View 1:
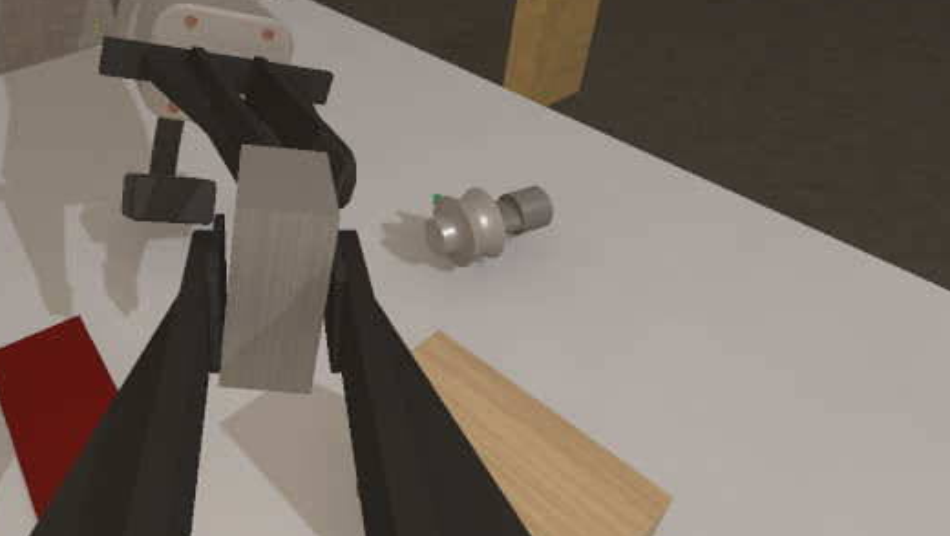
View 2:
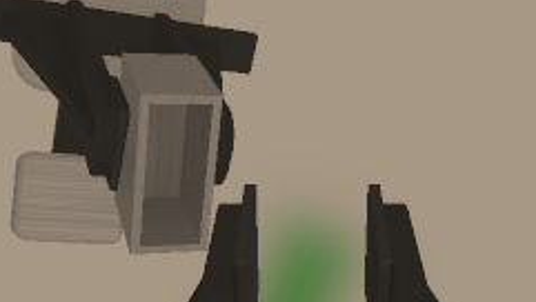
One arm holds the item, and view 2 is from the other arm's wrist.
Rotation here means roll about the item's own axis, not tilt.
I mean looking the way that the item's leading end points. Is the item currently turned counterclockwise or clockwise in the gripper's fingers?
Clockwise

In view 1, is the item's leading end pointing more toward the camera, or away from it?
Away

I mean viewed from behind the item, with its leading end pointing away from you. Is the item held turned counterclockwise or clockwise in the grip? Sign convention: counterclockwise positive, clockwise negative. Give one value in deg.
-6.0

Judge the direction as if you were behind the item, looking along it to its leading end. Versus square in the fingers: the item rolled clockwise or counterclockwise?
Clockwise

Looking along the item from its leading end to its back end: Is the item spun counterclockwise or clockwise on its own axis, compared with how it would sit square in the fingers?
Counterclockwise
